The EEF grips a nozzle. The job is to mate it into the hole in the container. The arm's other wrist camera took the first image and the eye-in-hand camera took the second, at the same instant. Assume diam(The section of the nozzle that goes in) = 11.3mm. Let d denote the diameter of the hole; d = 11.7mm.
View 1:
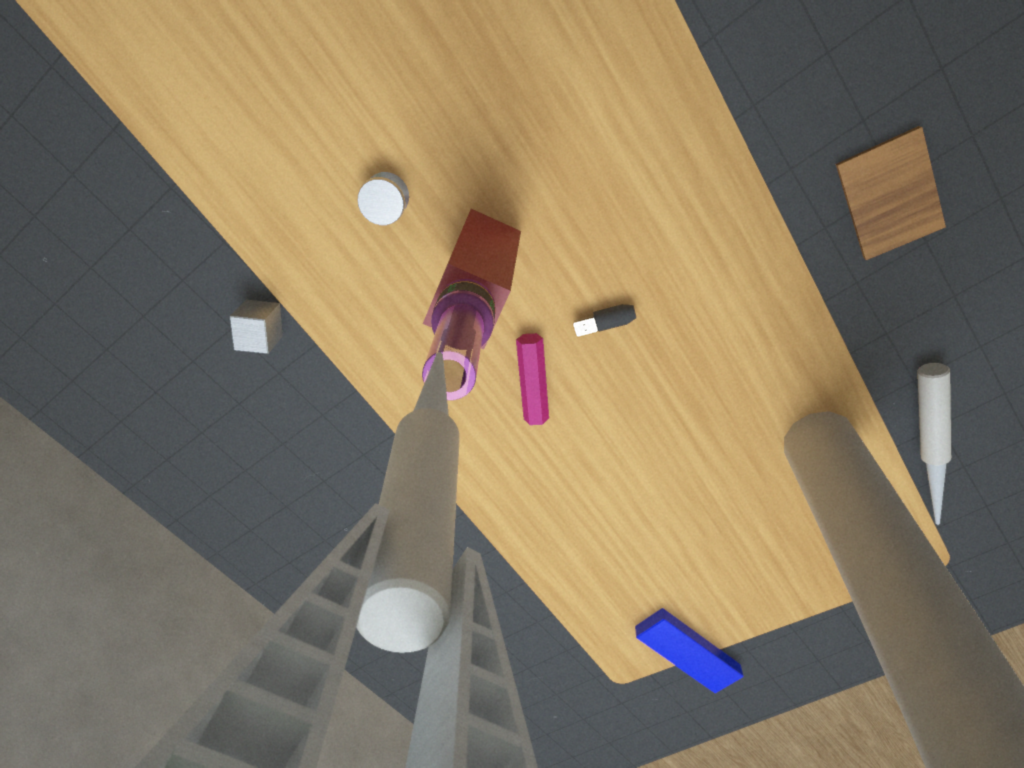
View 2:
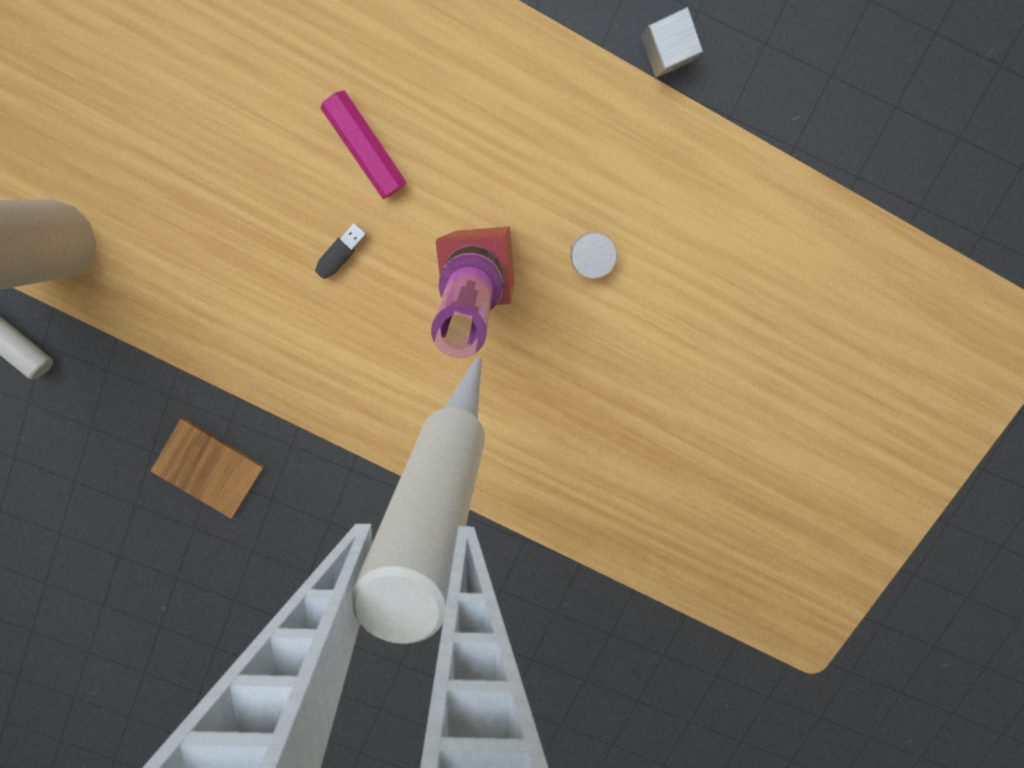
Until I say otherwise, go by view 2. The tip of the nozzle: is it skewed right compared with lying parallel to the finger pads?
Yes
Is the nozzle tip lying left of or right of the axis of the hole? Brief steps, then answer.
Tip at (478, 360), hole at (458, 332)
Gap along the axis ≈ 6.2 mm
Pushed straight in, it lands at (479, 353)
Its miss has a component of 24.4 px right
Scale that way ≈ 3.08 px/mm
Offset = 24.4 / 3.08 = 7.9 mm
=> Right
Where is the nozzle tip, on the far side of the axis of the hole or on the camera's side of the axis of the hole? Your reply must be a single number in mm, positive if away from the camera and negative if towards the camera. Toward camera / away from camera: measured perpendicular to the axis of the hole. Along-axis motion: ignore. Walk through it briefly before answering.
View 2: tip at (478, 360), hole at (458, 332)
View 1: tip at (439, 355), hole at (449, 376)
Let g be the gap along the axis, d the offset away from view 2's camera, and s the offset to the right in view 2
s ≈ 7.9 mm
In view 2 it looks 7.1 mm out along the axis: 0.32 g + 0.94 d - 0.05 s = 7.1
In view 1 it looks -5.6 mm out along the axis: 0.38 g - 0.83 d - 0.4 s = -5.6
Solving: g = 6.3 mm, d = 5.8 mm
=> 5.8
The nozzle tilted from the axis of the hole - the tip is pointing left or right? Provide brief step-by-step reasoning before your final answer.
Tip at (478, 360)
50 mm back along its center line: (455, 429)
If it were straight, that would be at (467, 430)
The difference has a component of 11.6 px left
At about 3.97 px/mm, that's 11.6 / 3.97 = 2.9 mm
Its tail end leans asin(2.9 / 50) = 3° that way, so its tip points right
=> Right
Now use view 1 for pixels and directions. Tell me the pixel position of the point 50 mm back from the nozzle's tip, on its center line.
(428, 429)
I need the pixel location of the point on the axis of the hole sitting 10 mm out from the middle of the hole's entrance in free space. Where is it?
(446, 387)
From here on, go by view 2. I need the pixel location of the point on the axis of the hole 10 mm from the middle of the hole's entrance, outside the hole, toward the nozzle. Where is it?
(456, 342)
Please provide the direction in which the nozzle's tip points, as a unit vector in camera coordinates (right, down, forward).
[0.07, -0.38, 0.92]
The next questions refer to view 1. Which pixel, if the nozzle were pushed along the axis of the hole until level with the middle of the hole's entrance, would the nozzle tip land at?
(441, 348)
